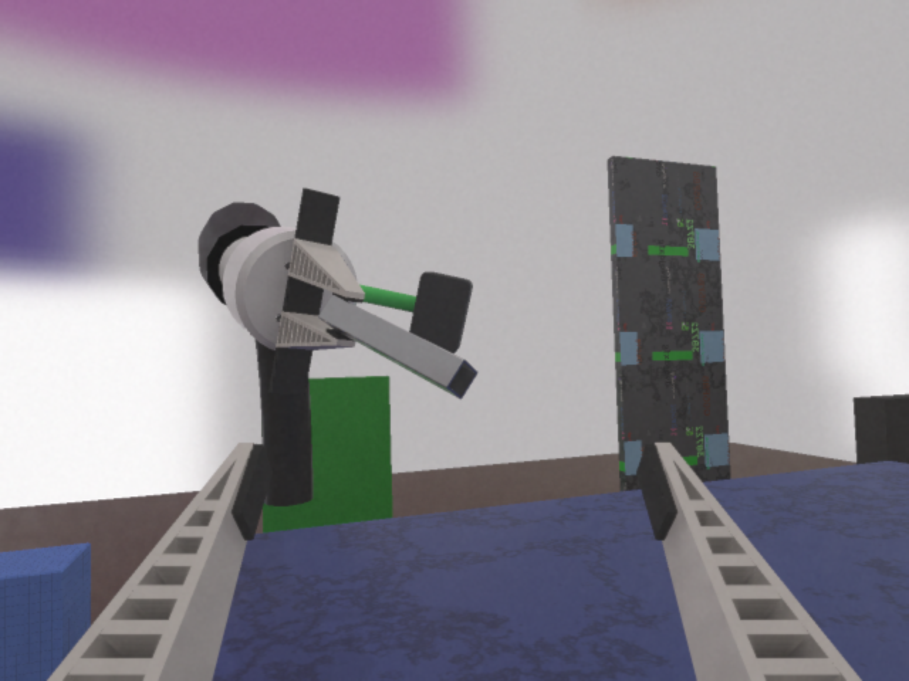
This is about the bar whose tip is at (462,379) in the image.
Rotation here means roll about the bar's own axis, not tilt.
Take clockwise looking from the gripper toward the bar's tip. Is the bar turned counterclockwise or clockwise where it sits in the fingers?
Counterclockwise
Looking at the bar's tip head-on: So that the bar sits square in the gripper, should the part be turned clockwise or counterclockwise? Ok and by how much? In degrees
Counterclockwise, 26.5 deg
